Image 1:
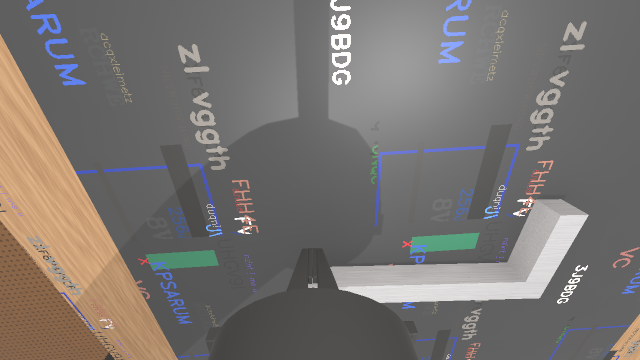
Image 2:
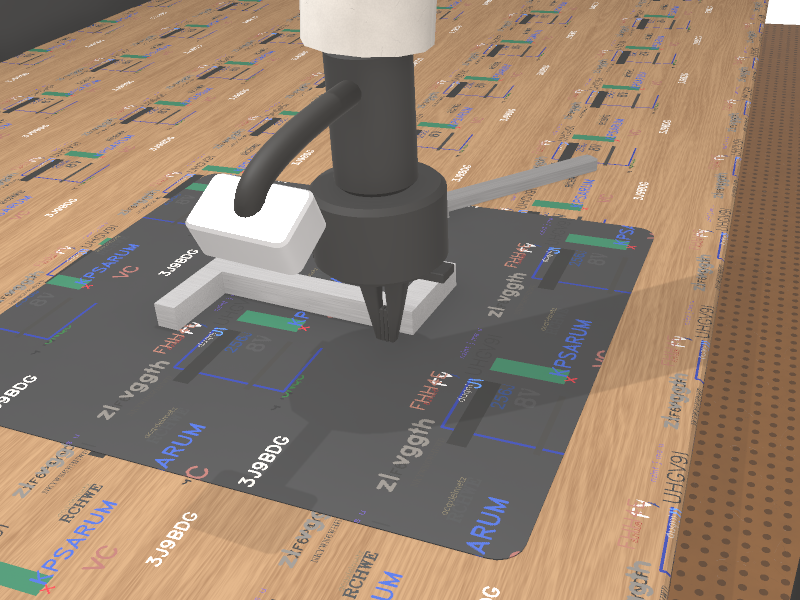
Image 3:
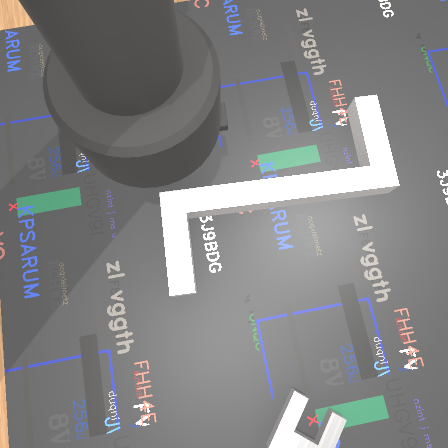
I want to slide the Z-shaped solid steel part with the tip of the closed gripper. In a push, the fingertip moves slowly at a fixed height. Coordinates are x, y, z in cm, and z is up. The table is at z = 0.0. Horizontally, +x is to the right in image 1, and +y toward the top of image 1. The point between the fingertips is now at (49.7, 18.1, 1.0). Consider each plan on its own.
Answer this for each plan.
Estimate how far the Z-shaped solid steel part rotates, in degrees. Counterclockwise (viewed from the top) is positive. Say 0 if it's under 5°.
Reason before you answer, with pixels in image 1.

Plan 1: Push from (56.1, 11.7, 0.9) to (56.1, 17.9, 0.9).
Center of mass: (421, 282)
Path: (398, 313) to (413, 249)
Looking along the push, its line passes 1.1 cm left of the center of mass.
Pushing on the left turns it clockwise.
Answer: -16

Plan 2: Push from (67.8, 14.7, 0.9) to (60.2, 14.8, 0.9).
Center of mass: (421, 282)
Path: (568, 279) to (464, 282)
Looking along the push, its line passes 0.1 cm left of the center of mass.
That leaves almost no lever to turn it.
Answer: 0

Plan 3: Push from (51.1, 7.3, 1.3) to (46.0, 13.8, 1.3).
Center of mass: (421, 282)
Path: (332, 355) to (260, 303)
Looking along the push, its line passes 9.5 cm left of the center of mass.
Pushing on the left turns it clockwise.
Answer: -19

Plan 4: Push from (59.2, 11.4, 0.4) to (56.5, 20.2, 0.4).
Center of mass: (421, 282)
Path: (435, 308) to (422, 215)
Looking along the push, its line passes 0.9 cm right of the center of mass.
Pushing on the right turns it counterclockwise.
Answer: 25

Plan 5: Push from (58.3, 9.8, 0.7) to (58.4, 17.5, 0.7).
Center of mass: (421, 282)
Path: (422, 325) to (444, 251)
Looking along the push, its line passes 1.1 cm right of the center of mass.
Pushing on the right turns it counterclockwise.
Answer: 13

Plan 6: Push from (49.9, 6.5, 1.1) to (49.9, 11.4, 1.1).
Center of mass: (421, 282)
Path: (316, 359) to (316, 321)
Looking along the push, its line passes 7.3 cm left of the center of mass.
Pushing on the left turns it clockwise.
Answer: -12
